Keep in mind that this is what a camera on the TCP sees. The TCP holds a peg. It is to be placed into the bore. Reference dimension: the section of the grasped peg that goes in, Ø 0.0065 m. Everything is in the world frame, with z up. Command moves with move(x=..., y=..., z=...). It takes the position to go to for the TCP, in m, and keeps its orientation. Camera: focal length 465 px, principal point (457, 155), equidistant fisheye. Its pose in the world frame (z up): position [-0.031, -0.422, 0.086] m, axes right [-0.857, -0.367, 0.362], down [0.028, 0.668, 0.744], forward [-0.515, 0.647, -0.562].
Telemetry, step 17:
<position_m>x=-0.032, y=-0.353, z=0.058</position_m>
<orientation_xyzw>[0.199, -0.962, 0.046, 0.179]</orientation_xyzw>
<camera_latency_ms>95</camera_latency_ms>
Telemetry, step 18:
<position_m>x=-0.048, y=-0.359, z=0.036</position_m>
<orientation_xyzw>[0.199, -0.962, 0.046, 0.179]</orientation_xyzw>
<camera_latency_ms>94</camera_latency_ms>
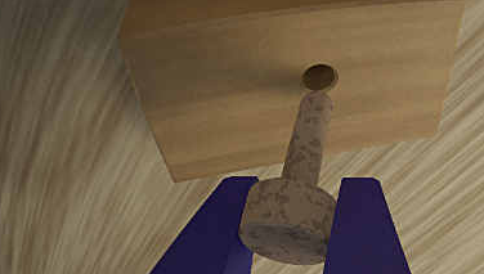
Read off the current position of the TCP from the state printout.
x=-0.048, y=-0.359, z=0.036
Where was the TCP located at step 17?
x=-0.032, y=-0.353, z=0.058
